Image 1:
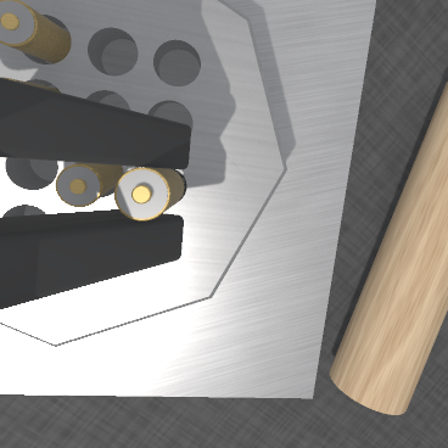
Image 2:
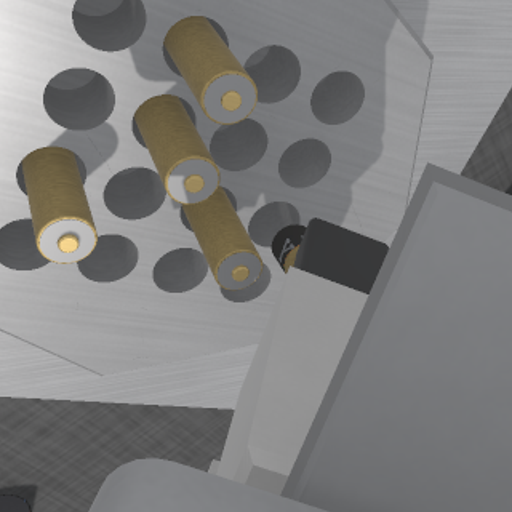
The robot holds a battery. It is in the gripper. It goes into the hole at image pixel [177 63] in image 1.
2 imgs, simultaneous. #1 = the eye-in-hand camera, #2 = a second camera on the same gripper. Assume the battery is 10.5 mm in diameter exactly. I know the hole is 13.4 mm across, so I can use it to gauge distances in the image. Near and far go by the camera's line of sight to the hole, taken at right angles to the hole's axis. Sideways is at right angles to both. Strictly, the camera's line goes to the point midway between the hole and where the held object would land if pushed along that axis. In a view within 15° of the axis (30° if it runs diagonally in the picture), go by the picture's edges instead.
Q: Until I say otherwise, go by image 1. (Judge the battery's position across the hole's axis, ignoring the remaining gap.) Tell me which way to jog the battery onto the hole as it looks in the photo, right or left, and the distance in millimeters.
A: Right, 3 millimeters
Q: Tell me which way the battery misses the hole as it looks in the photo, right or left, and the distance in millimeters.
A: Left, 3 millimeters
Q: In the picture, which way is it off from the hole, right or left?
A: left
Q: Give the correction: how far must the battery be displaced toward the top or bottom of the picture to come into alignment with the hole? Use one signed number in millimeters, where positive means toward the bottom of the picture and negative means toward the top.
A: -35 mm
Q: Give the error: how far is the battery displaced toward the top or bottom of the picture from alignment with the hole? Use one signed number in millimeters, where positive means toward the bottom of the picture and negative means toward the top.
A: +35 mm
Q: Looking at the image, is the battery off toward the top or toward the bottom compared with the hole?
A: It's off toward the bottom of the image.
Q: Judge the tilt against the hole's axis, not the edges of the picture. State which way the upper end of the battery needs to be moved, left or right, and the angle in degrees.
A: Right, 3 degrees
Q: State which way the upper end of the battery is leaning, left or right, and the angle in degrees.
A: Left, 3 degrees
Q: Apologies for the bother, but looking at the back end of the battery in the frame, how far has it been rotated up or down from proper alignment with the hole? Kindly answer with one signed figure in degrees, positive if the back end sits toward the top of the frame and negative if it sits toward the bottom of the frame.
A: +6°
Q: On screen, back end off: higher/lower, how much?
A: Higher, 6°
